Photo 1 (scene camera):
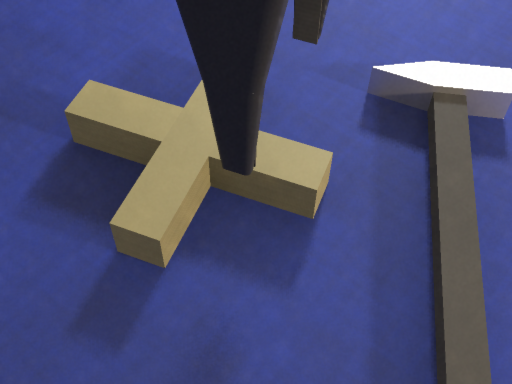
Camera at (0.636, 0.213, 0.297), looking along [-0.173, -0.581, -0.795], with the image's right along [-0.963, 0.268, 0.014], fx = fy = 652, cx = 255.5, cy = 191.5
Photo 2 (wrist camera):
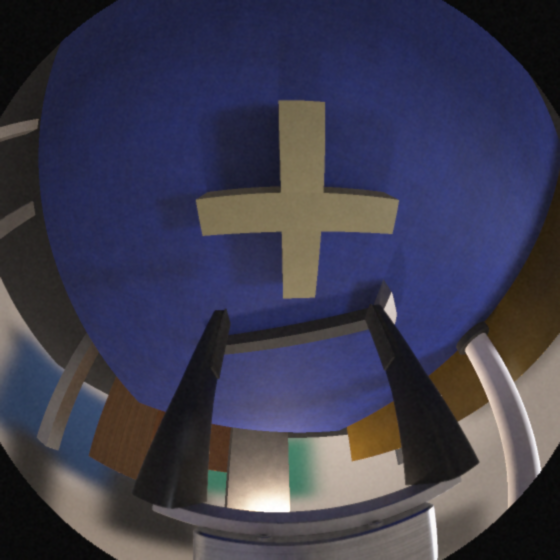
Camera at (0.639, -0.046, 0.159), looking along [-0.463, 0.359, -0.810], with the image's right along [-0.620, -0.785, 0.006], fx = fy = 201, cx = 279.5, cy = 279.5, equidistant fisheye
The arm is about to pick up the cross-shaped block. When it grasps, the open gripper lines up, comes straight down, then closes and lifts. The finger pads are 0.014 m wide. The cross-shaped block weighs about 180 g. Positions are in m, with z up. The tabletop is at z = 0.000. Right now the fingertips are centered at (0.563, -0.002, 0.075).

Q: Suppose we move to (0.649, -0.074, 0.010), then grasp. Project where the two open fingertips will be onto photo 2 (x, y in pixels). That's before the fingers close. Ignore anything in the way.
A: (237, 124) and (361, 127)

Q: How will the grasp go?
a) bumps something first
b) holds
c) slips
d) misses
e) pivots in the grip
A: b

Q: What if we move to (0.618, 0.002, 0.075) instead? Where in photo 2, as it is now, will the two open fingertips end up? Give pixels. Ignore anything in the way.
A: (155, 260) and (318, 252)

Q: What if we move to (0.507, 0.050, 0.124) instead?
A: (231, 424) and (343, 421)
